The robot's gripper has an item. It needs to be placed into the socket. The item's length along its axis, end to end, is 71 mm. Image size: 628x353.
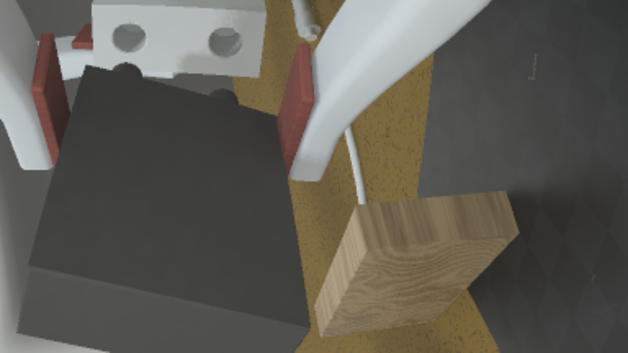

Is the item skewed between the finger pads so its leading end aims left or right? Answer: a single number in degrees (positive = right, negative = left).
0
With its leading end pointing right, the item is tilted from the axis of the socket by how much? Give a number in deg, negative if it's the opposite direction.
-1
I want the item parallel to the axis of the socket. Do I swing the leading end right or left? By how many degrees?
1° right
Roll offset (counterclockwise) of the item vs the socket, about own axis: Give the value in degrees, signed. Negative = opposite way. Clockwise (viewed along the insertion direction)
-15
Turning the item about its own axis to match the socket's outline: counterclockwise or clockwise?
counterclockwise
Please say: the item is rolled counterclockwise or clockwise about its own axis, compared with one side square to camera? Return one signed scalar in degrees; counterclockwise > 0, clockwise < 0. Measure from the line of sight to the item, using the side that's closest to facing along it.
-14
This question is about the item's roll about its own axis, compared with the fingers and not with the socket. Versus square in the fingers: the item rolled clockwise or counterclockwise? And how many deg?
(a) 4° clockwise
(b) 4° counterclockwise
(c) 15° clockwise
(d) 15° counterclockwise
c
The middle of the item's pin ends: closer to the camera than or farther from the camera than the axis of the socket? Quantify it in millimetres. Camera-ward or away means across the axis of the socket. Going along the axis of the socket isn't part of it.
6 mm farther
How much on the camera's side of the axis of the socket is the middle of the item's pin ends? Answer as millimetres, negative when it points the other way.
-6
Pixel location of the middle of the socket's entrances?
(177, 40)
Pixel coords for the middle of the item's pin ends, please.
(175, 87)
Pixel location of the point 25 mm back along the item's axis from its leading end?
(171, 149)
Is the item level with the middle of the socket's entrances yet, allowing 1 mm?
no
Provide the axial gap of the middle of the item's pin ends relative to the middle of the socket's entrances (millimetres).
12
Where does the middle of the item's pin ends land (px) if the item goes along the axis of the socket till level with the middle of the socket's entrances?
(177, 64)
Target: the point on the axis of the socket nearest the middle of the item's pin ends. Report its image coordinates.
(175, 62)
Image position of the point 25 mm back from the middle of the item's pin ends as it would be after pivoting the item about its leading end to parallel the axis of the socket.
(169, 149)
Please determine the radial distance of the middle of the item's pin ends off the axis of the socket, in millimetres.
6
